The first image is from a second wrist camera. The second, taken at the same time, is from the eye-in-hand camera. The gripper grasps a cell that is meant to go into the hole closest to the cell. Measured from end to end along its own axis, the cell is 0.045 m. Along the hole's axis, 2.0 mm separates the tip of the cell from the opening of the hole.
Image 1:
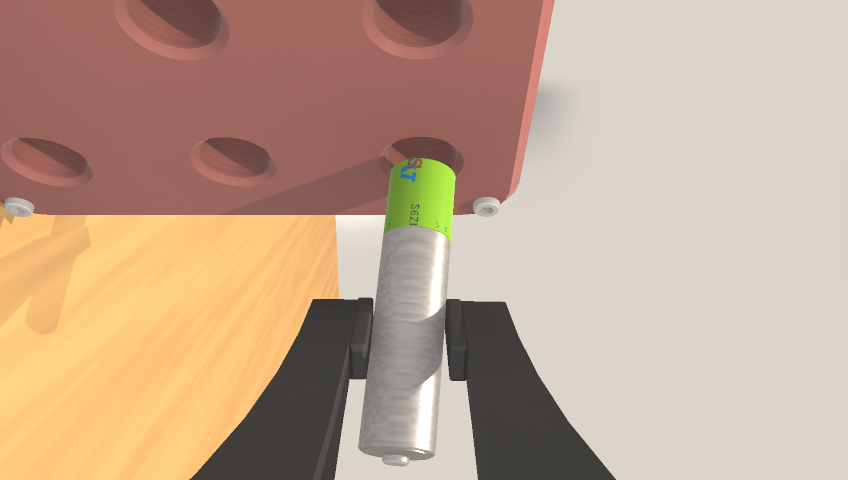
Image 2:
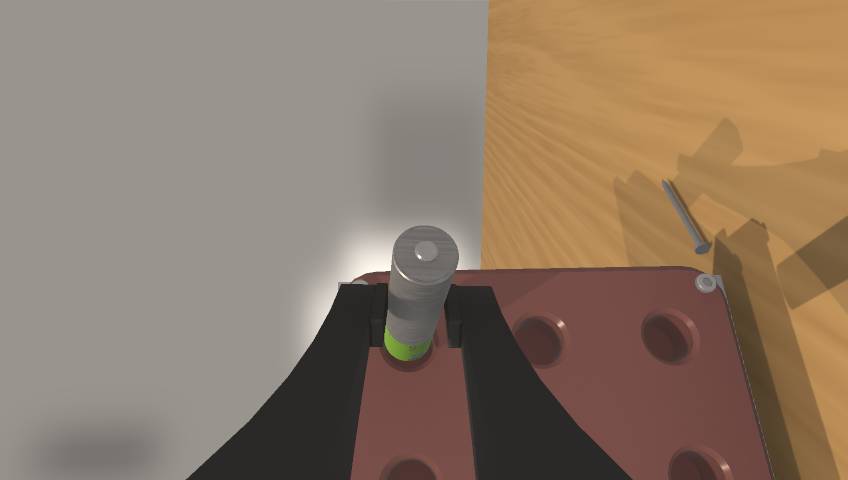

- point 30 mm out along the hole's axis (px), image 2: (407, 302)
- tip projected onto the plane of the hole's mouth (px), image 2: (407, 340)
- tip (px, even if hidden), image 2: (407, 338)
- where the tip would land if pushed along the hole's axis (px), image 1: (423, 163)
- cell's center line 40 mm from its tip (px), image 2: (423, 264)
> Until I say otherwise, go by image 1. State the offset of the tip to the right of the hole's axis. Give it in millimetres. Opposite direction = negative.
0.3
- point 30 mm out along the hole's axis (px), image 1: (419, 336)
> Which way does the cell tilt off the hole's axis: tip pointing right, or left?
right
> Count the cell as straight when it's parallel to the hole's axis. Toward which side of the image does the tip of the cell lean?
Right
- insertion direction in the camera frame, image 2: [-0.02, 0.41, 0.91]
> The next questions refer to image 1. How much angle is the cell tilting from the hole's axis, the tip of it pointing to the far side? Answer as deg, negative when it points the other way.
-3
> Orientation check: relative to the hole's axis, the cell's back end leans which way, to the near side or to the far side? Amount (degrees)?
far side, 3°
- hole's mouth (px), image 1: (421, 162)
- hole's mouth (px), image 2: (408, 341)
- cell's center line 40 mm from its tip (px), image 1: (399, 424)
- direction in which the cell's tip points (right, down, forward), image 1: [0.08, -0.90, 0.43]
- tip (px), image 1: (423, 173)
